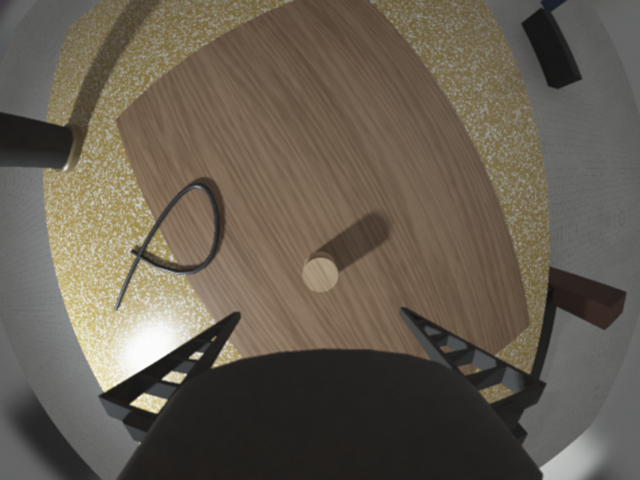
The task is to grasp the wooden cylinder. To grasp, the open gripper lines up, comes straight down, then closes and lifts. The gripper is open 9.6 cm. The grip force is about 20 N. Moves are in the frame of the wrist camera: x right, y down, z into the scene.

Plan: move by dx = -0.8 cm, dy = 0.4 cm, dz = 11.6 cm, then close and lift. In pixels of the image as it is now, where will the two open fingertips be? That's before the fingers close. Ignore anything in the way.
[267, 286] and [358, 284]

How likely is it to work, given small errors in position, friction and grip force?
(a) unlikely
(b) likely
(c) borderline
a
